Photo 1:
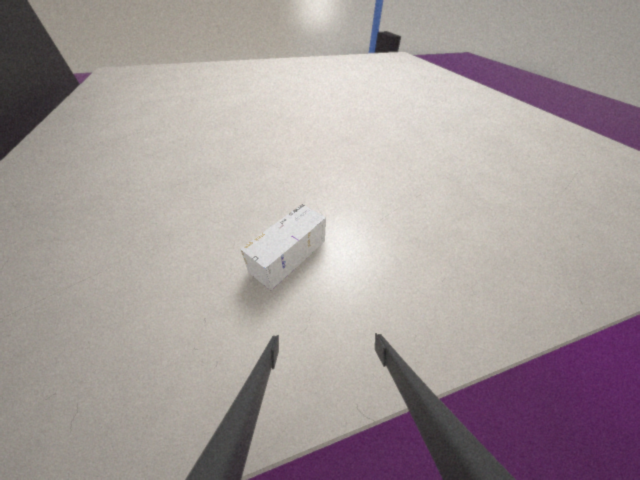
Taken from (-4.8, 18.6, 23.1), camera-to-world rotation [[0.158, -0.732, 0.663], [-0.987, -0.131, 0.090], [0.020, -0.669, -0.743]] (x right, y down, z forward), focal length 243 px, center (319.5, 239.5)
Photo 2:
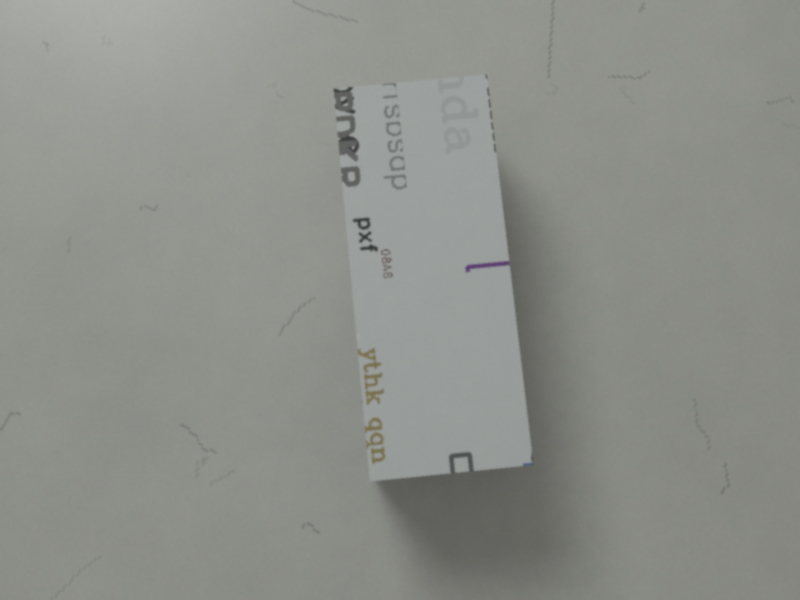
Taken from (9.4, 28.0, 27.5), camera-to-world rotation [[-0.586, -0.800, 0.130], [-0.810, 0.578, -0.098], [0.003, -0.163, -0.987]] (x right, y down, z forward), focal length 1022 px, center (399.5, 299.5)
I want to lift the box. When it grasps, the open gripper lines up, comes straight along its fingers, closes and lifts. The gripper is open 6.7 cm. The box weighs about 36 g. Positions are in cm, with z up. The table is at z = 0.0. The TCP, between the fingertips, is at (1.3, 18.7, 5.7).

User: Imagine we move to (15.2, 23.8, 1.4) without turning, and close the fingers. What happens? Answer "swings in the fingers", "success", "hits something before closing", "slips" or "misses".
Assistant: hits something before closing

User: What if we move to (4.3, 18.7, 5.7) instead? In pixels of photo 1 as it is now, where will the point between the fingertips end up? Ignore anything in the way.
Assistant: (332, 302)

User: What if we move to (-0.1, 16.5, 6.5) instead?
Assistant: (360, 365)

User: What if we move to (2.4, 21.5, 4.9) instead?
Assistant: (293, 324)
